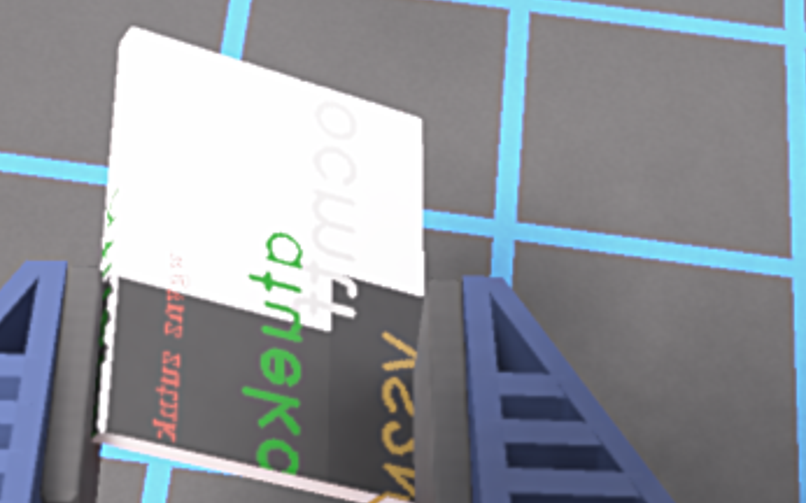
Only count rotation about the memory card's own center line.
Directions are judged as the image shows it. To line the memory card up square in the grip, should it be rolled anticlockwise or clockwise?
anticlockwise

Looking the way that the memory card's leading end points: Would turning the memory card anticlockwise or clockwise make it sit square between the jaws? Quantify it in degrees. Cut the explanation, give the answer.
anticlockwise, 25°

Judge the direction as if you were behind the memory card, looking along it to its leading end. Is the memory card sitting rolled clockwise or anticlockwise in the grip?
clockwise

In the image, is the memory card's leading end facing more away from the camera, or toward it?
away

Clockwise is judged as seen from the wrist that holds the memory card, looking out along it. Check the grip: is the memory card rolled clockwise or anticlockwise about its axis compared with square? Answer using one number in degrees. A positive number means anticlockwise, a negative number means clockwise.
-25
